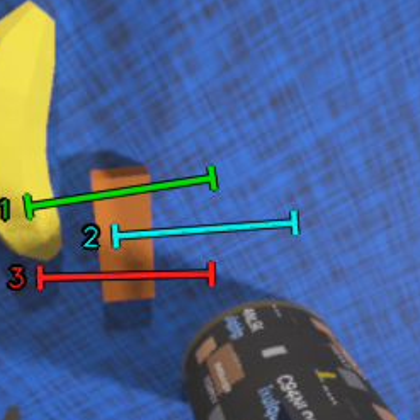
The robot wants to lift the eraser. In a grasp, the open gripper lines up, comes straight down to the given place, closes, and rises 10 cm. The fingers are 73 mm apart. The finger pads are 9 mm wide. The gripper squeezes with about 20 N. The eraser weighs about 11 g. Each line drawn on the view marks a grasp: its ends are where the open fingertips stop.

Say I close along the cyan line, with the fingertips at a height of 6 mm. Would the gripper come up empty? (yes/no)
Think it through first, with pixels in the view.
Open fingertips: (115, 236) and (294, 222)
Way in: a finger hits the eraser at (116, 251).
Answer: yes
